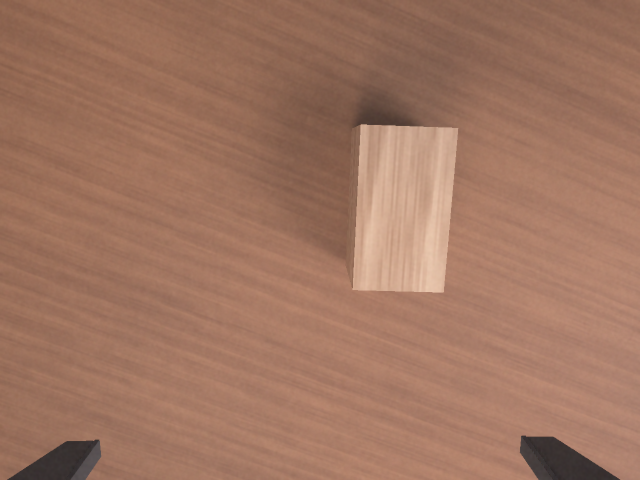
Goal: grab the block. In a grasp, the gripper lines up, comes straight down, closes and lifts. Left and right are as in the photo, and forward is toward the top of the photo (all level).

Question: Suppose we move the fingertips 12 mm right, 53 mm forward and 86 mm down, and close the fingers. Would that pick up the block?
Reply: Yes.

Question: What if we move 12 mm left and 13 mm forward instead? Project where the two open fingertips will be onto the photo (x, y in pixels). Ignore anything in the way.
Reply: (38, 392) and (469, 388)
